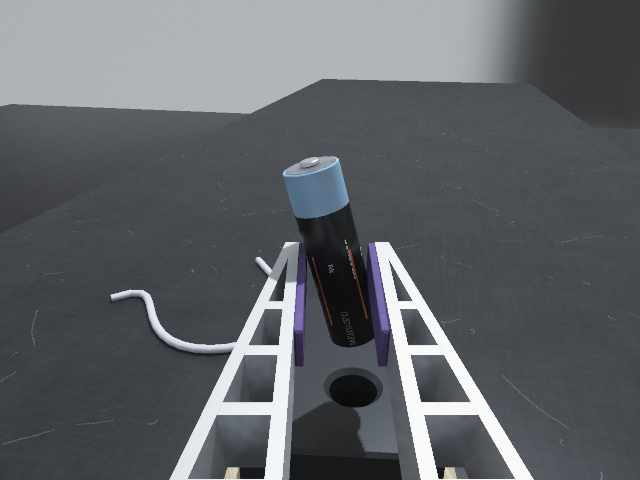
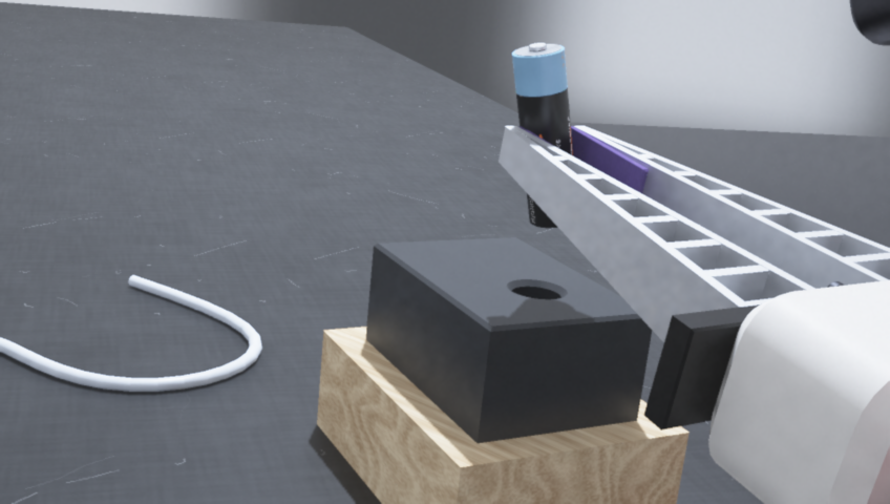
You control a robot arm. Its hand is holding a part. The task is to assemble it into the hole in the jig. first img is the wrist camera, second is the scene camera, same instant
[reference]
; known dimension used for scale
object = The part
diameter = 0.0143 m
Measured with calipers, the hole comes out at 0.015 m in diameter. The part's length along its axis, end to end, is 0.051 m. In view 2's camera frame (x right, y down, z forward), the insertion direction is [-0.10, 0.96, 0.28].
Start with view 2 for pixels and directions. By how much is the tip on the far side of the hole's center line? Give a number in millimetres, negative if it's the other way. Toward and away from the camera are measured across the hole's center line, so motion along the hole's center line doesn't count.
-3.4
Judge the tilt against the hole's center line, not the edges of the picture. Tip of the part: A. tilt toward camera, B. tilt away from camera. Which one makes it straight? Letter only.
A
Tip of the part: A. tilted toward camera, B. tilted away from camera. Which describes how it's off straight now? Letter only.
B
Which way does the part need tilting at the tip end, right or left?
Left
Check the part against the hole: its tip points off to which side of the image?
Right
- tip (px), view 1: [355, 332]
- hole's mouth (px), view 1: [353, 386]
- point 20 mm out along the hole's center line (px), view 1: [355, 332]
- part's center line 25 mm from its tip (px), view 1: [334, 254]
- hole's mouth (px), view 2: [537, 289]
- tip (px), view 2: [554, 219]
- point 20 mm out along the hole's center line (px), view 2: [545, 224]
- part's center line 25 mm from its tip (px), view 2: [546, 137]
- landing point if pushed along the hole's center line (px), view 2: [544, 293]
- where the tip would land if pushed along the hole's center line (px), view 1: [353, 395]
